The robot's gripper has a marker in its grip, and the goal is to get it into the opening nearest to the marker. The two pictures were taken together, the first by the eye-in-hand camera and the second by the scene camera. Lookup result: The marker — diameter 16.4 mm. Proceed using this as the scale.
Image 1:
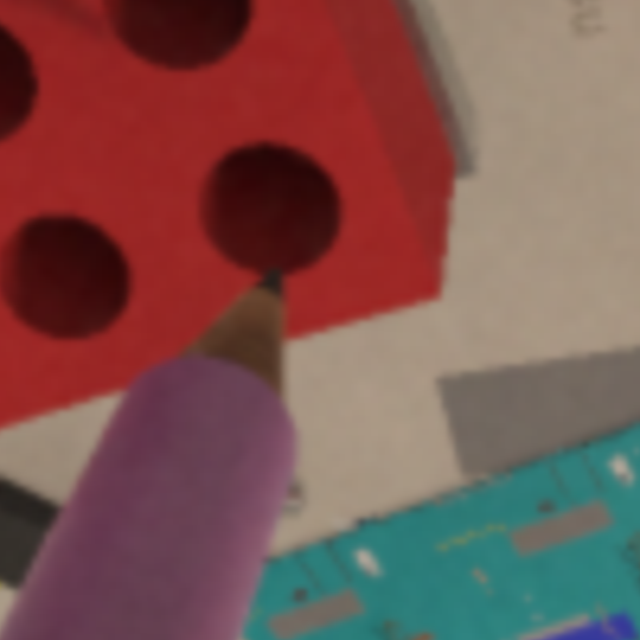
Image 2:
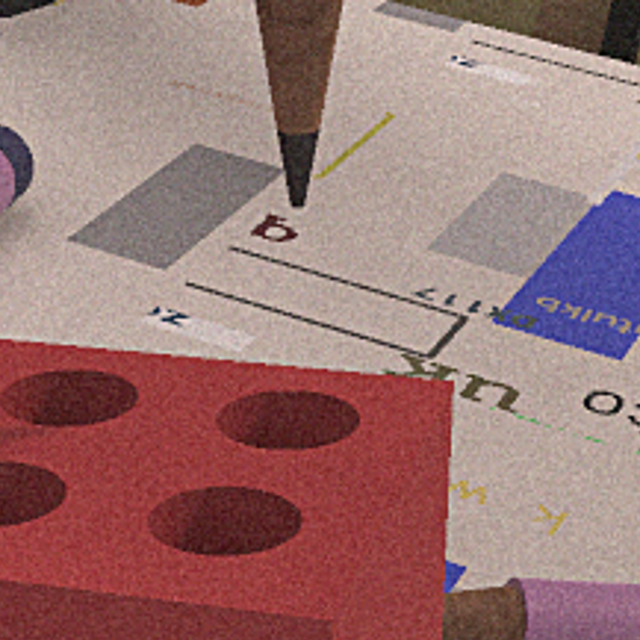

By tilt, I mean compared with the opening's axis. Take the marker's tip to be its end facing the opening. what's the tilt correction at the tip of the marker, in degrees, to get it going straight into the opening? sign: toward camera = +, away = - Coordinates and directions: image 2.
+3°
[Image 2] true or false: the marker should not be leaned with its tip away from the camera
true
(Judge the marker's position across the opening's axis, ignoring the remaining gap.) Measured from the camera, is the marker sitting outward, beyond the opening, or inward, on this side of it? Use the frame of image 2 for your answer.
Outward
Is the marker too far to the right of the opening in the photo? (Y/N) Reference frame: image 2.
Y
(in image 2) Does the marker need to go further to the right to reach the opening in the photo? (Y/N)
N
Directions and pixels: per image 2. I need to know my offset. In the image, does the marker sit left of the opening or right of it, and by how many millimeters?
Right of it, 0.9 mm
